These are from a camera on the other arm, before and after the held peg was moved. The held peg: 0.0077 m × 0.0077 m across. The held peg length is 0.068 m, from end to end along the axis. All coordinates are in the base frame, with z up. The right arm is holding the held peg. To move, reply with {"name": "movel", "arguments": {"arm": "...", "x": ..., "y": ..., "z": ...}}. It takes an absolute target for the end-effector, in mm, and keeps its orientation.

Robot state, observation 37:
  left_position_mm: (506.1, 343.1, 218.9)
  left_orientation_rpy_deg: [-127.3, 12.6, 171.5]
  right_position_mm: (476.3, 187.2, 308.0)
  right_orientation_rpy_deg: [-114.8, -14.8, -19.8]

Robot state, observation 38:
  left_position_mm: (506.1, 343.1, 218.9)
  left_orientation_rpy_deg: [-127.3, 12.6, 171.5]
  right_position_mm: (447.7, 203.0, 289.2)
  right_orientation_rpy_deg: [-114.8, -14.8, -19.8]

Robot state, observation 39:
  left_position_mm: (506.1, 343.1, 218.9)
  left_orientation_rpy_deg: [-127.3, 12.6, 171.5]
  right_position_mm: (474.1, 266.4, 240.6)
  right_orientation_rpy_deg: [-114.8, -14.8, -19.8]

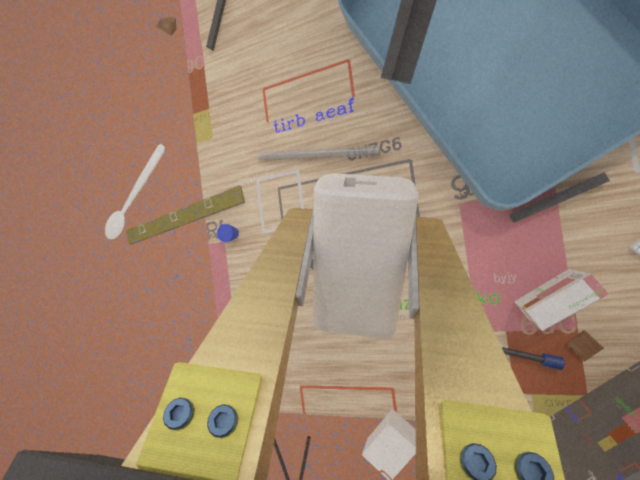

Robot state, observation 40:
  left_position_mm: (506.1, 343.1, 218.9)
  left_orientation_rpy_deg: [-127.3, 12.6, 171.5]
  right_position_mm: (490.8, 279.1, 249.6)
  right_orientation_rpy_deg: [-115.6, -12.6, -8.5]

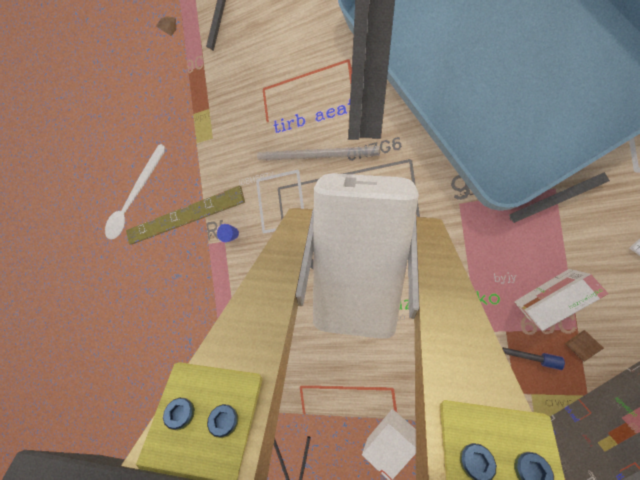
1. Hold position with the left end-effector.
{"name": "movel", "arguments": {"arm": "left", "x": 506.1, "y": 343.1, "z": 218.9}}
